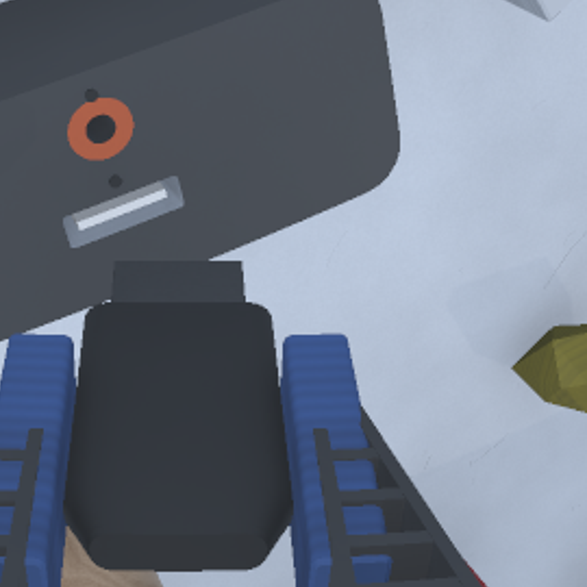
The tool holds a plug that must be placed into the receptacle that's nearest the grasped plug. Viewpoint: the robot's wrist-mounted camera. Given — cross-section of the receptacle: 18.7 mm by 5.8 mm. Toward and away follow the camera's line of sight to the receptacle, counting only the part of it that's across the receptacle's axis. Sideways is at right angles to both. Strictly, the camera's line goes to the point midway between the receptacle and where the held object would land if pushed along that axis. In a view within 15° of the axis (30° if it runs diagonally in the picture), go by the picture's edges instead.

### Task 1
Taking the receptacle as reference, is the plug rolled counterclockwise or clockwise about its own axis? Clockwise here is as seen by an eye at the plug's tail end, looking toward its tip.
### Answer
Clockwise

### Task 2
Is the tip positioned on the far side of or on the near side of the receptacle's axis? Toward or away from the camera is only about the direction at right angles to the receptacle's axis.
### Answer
Far side

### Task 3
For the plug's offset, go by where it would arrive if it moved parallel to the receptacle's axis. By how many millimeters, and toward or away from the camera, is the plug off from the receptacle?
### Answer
4 mm away from the camera.

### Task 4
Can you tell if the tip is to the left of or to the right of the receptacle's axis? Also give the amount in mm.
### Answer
Right, 1 mm

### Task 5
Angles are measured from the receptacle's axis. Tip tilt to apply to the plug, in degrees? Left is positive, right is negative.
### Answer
+19°

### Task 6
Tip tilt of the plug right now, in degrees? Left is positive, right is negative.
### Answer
-19°
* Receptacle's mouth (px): (124, 212)
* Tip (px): (178, 274)
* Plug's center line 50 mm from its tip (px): (178, 535)
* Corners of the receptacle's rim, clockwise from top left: (61, 218), (176, 174), (184, 205), (71, 249)
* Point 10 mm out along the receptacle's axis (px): (146, 243)
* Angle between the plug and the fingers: 0 degrees
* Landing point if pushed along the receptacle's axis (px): (143, 225)
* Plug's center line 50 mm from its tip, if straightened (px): (342, 498)
